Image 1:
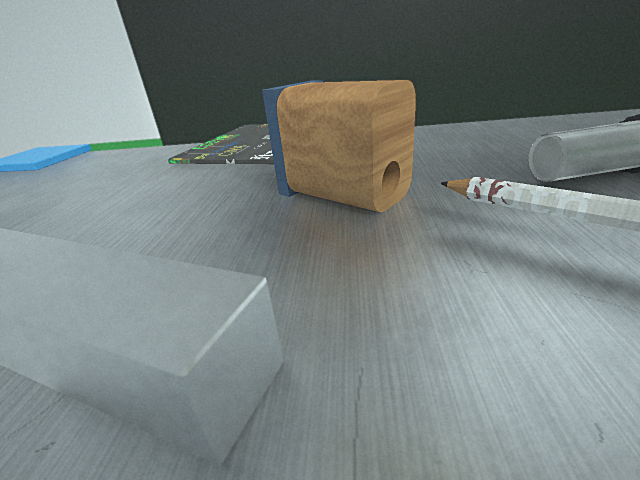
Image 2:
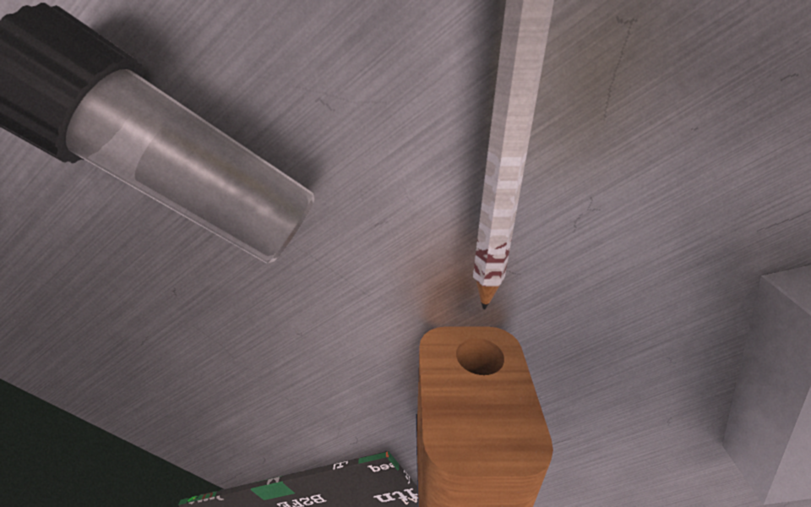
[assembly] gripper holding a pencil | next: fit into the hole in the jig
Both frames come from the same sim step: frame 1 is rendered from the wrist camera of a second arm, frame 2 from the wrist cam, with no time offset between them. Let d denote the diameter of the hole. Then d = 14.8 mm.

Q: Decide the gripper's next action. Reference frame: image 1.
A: It's lined up and straight, so guide it straight in.
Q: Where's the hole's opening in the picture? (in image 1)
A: [391, 178]
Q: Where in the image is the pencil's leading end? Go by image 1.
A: [441, 183]
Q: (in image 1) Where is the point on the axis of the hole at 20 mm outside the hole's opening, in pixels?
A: [437, 186]
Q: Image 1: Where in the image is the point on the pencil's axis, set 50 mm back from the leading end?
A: [609, 211]
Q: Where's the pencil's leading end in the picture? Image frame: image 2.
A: [484, 308]
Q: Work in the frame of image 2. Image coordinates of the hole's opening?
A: [480, 355]
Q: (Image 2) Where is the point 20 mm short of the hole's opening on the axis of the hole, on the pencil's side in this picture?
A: [487, 307]
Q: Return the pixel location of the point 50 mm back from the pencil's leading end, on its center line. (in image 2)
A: [511, 126]
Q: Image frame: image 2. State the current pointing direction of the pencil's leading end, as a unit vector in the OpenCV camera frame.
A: [0.00, 0.83, 0.56]
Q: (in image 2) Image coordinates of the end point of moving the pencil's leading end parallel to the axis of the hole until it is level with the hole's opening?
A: [476, 358]
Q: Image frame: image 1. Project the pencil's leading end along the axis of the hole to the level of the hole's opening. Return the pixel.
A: [392, 175]
